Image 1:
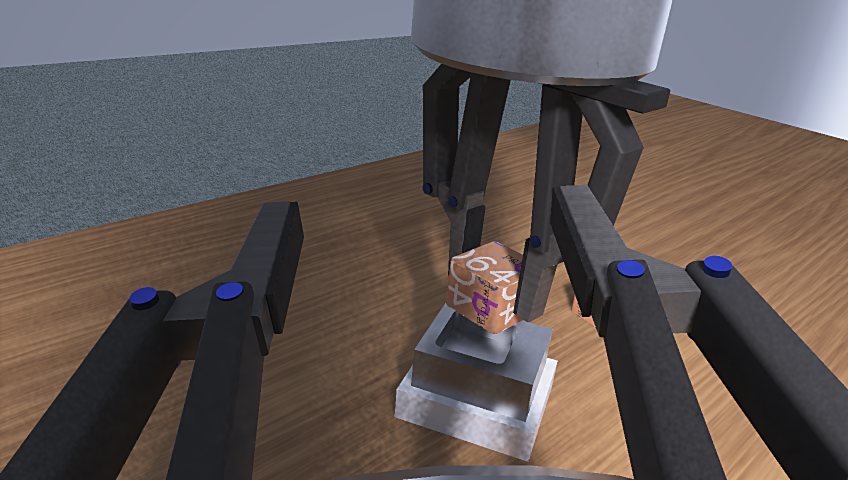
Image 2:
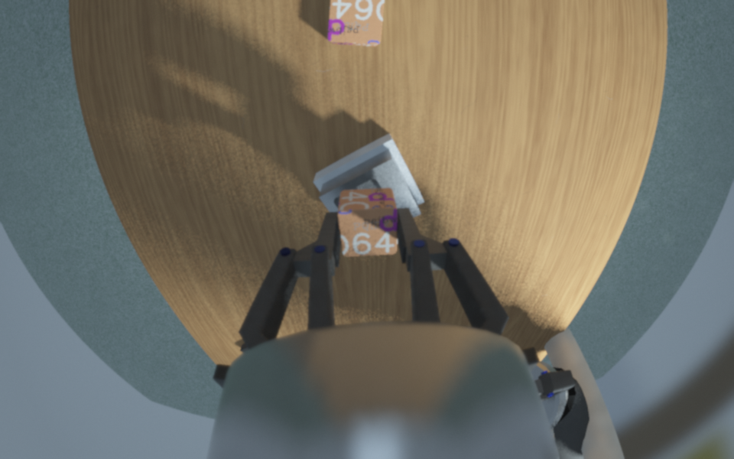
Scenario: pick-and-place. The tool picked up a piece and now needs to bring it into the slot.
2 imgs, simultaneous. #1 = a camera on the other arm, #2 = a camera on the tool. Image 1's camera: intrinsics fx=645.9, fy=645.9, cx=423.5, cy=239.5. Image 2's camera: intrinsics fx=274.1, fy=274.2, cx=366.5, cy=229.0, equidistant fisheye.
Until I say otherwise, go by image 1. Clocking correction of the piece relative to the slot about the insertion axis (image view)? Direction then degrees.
CCW 26 deg
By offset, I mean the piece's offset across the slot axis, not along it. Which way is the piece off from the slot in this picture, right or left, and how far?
Right, 4 mm
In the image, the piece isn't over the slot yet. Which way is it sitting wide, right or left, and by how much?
Right, 4 mm
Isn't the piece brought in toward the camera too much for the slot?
No
